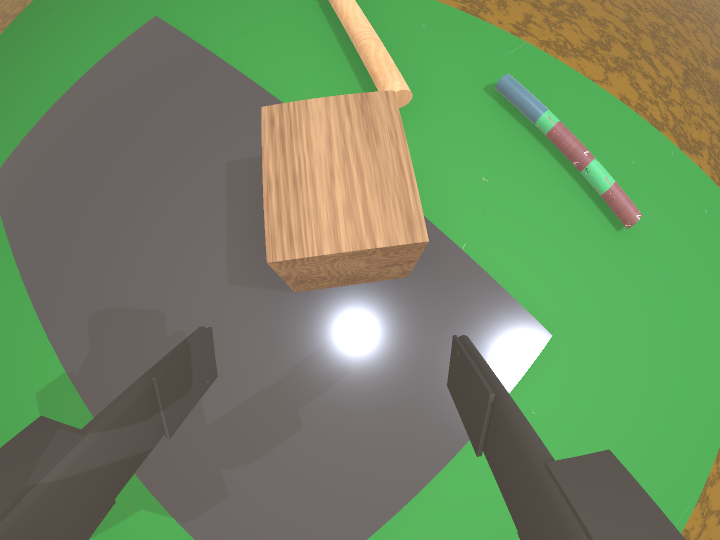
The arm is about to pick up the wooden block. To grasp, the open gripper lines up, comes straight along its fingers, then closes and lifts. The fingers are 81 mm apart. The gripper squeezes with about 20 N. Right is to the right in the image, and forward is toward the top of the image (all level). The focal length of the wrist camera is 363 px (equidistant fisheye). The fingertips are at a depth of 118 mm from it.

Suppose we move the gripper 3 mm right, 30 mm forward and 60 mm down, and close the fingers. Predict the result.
It slips out as the fingers close.
